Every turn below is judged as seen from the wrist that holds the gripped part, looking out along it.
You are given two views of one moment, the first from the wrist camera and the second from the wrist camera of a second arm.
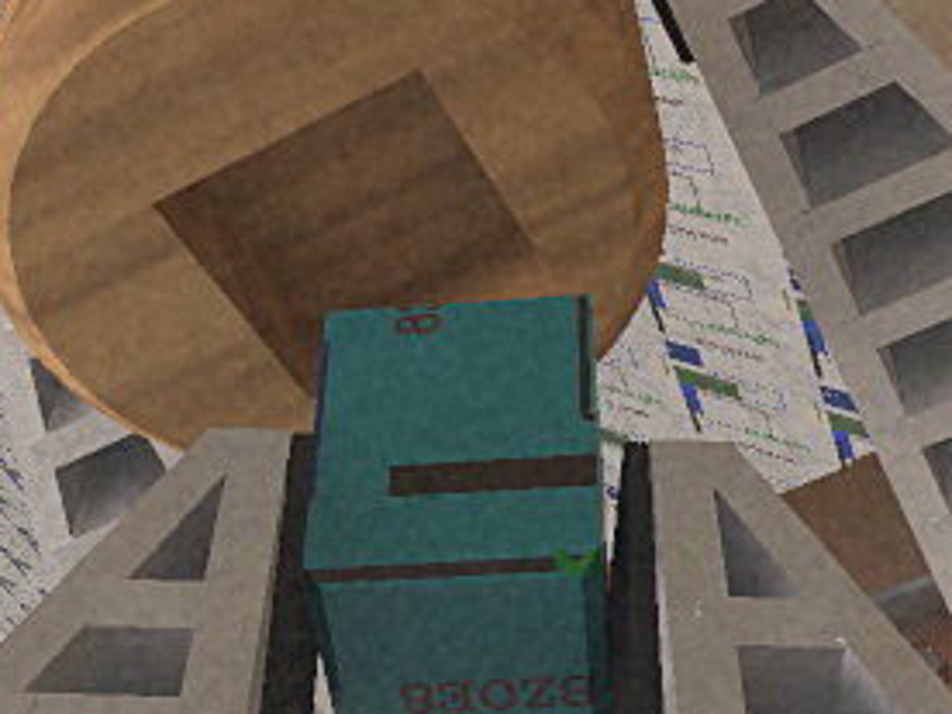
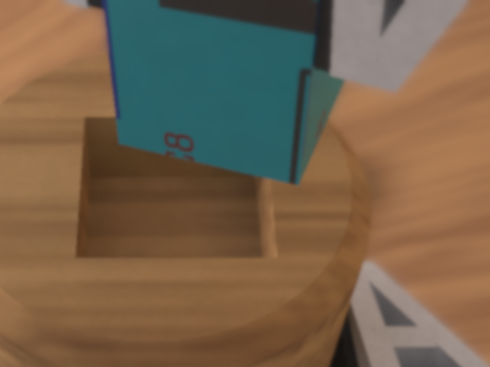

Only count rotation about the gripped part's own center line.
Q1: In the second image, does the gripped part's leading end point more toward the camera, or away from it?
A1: away
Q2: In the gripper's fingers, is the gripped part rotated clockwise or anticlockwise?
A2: anticlockwise
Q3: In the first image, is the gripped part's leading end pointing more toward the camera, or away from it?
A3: away
